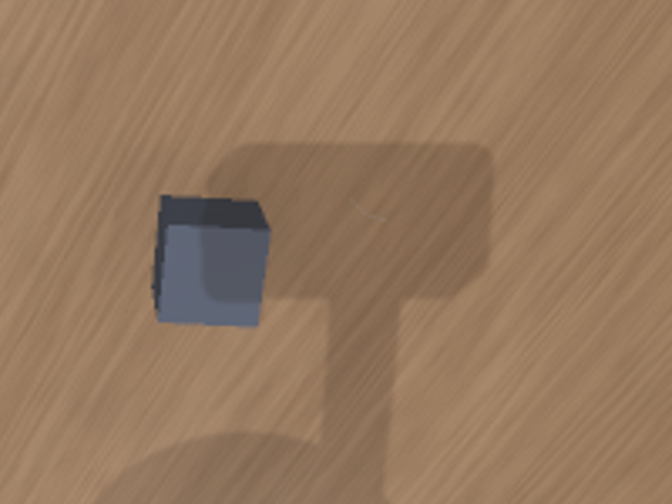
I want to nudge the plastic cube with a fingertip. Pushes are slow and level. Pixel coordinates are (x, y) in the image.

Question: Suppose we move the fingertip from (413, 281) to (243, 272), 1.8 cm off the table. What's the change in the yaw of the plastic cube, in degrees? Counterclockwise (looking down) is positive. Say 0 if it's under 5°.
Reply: 0
